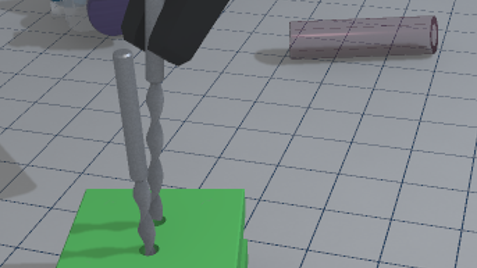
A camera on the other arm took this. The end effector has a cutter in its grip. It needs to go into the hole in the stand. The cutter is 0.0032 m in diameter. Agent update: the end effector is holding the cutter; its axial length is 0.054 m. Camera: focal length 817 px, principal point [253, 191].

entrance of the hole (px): [156, 220]
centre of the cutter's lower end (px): [154, 217]
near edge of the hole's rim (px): [157, 226]
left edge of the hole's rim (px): [146, 221]
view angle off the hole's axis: 54.3°
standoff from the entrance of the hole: 1.7 mm
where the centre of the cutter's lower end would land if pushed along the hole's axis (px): [155, 224]
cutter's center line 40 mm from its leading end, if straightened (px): [129, 24]

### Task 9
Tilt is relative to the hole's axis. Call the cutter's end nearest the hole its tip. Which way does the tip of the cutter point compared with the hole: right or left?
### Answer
Left

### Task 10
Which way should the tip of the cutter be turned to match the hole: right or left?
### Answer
Right

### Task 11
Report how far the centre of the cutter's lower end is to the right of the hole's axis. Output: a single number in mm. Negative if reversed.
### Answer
-0.3

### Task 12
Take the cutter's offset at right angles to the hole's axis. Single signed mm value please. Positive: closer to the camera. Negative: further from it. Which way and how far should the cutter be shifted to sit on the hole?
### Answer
-1.2
